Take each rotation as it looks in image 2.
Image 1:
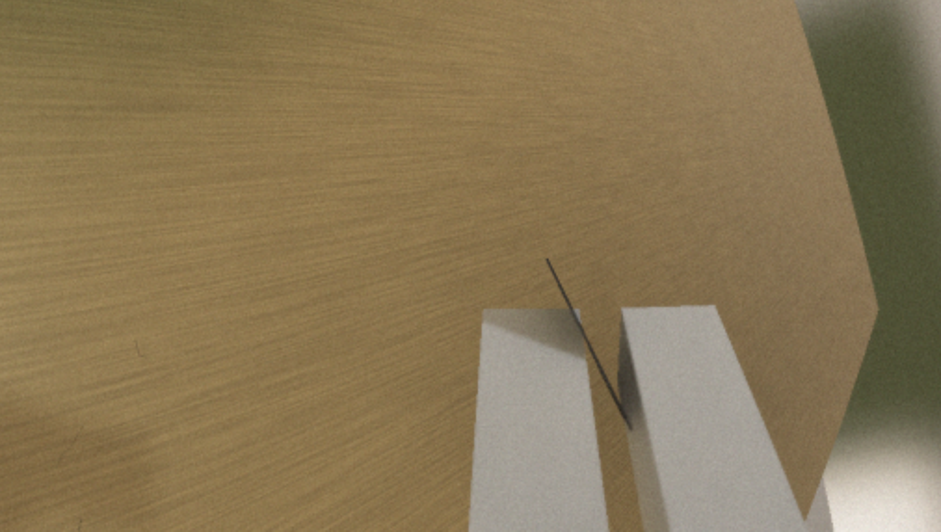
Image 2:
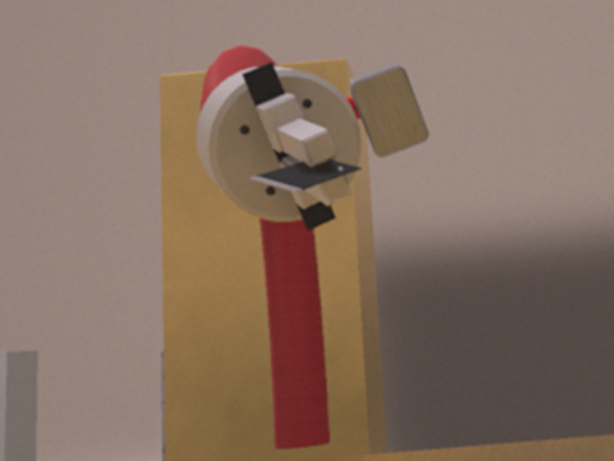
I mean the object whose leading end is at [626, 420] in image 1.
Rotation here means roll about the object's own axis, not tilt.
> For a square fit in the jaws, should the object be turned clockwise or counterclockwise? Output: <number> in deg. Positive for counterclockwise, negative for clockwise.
23
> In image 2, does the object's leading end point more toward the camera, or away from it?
toward
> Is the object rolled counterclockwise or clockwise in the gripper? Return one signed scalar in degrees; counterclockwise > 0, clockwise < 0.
-23
